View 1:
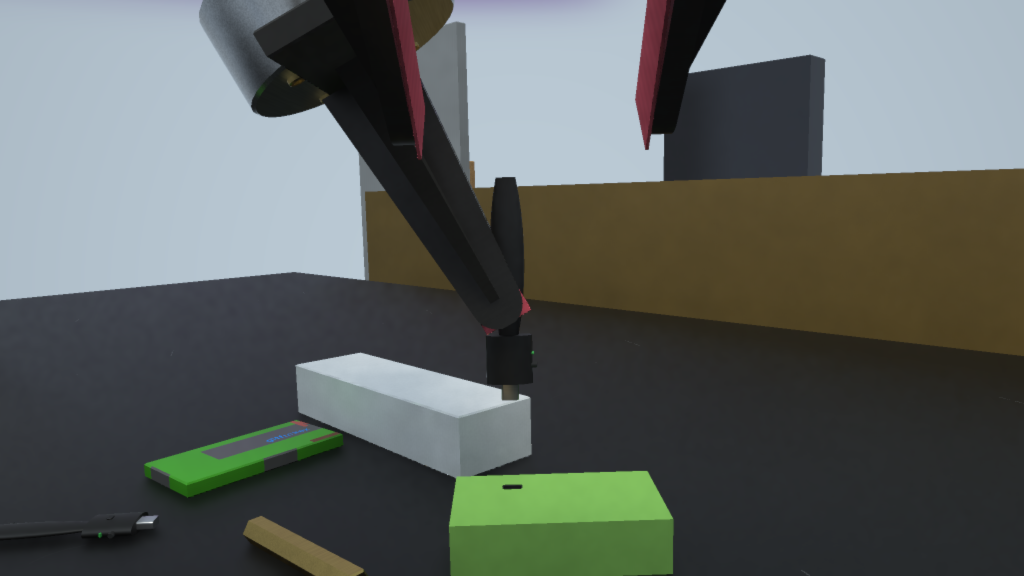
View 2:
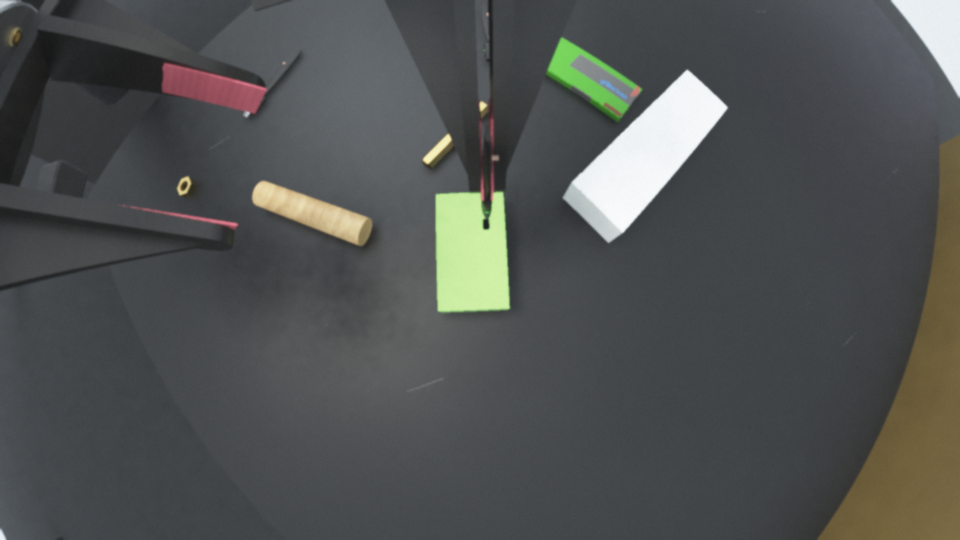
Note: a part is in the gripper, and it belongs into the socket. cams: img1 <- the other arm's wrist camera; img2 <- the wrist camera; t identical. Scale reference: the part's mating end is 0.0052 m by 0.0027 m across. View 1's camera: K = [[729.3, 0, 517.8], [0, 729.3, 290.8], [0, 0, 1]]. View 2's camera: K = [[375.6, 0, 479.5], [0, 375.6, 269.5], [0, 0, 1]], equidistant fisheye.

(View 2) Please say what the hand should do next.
It's lined up and straight, so guide it straight in.
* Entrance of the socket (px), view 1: (512, 486)
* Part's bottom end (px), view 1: (510, 399)
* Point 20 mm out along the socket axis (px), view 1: (510, 422)
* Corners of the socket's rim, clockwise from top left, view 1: (503, 485), (521, 484), (521, 488), (503, 489)
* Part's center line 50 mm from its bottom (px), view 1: (506, 230)
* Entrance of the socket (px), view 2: (486, 224)
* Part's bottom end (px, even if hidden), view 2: (486, 207)
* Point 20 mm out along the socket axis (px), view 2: (486, 212)
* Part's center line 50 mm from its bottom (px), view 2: (487, 156)
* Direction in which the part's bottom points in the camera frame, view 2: [0.01, 0.15, 0.99]
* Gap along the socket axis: 0.027 m
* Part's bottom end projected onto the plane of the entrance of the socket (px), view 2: (486, 224)
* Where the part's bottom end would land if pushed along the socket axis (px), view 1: (512, 486)
